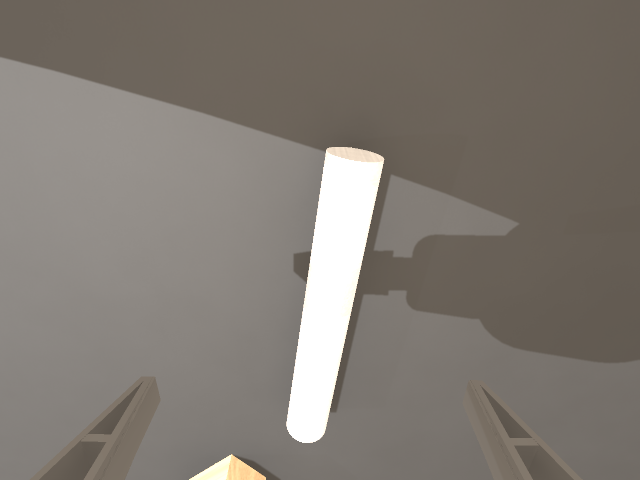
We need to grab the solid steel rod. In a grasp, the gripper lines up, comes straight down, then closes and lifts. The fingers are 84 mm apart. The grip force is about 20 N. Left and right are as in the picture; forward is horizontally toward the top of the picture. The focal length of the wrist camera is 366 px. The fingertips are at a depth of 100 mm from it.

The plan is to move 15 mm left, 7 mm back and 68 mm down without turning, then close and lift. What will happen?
It's held firmly, and lifts cleanly.

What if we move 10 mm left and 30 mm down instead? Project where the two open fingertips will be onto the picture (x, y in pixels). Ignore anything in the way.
[162, 319] and [405, 322]

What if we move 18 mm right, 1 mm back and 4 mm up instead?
[221, 404] and [538, 407]
